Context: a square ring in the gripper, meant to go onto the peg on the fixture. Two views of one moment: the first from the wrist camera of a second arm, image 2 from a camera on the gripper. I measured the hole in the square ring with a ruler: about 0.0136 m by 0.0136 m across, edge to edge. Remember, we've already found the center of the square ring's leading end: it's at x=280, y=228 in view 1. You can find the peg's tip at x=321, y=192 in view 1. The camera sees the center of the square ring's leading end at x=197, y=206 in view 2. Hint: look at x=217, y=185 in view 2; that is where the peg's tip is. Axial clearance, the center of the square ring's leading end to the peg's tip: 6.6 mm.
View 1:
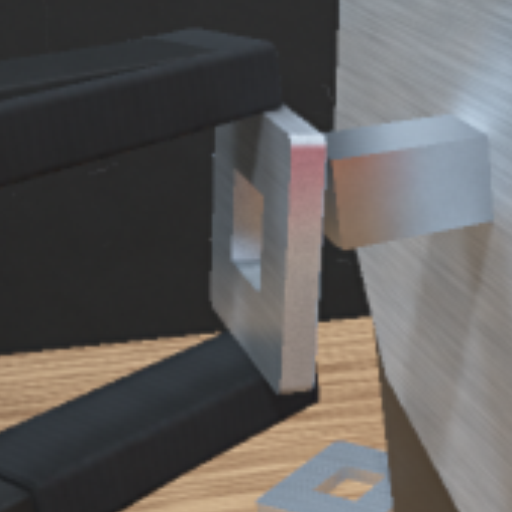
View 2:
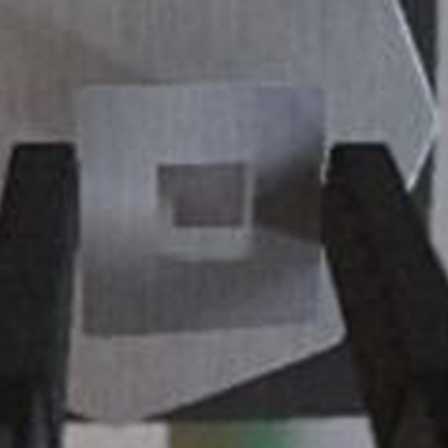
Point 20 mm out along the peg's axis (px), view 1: x=168, y=219
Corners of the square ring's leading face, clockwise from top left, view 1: x=248, y=76, x=328, y=137, x=314, y=394, x=241, y=302
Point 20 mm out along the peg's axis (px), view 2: x=232, y=212
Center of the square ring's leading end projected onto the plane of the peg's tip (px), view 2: x=194, y=197
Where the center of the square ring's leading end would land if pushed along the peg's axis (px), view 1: x=328, y=219
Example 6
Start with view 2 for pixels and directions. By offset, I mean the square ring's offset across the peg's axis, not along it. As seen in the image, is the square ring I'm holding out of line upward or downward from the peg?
downward
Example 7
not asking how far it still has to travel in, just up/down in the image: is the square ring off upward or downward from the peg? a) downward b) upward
a
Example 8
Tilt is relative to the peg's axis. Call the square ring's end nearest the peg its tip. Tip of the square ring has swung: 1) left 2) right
1
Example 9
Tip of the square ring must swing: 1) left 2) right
2
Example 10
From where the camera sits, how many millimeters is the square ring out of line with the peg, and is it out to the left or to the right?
3.4 mm, to the left
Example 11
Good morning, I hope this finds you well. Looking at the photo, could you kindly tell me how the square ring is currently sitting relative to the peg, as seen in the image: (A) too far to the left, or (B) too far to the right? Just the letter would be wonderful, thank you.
A
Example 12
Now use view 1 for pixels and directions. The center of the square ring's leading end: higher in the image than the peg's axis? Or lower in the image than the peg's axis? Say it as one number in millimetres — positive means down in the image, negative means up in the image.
3.9
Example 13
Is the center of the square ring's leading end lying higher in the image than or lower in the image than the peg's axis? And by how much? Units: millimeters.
Lower, 3.9 mm
